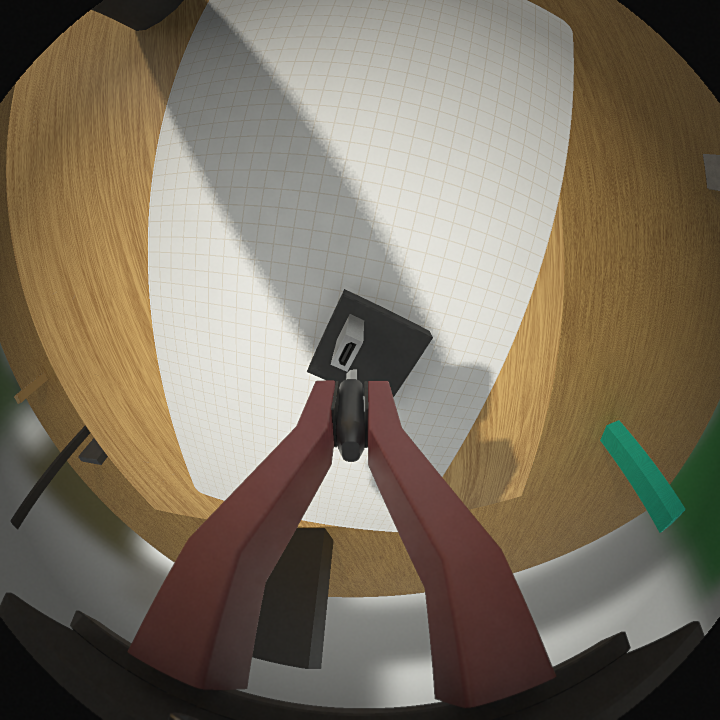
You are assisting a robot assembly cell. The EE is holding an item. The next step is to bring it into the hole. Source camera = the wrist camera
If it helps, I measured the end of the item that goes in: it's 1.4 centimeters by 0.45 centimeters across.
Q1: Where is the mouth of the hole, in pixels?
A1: (346, 353)
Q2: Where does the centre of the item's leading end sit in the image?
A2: (351, 382)
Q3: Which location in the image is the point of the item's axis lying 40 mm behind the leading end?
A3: (350, 451)
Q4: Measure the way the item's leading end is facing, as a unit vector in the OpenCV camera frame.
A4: [-0.01, -0.49, 0.87]
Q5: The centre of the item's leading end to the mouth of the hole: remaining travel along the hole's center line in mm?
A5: 24.0 mm
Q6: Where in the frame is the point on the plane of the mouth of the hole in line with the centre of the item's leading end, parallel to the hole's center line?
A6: (354, 357)
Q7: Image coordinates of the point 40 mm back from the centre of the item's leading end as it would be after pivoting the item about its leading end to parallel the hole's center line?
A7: (345, 449)
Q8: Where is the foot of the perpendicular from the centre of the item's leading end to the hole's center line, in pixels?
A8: (342, 378)
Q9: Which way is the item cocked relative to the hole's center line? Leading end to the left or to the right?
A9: Left
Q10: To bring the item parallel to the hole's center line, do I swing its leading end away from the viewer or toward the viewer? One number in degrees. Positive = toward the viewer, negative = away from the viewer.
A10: -1
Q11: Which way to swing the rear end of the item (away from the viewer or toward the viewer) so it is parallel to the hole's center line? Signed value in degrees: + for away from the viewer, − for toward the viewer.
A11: -1
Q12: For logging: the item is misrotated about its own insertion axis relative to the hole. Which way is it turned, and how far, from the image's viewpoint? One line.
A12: counterclockwise 26 degrees
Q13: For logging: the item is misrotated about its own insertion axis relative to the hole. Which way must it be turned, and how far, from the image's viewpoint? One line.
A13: clockwise 26 degrees
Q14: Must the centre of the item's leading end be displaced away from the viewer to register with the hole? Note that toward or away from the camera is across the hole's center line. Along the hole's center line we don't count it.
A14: No
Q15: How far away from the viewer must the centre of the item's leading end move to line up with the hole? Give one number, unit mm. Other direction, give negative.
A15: -1.7
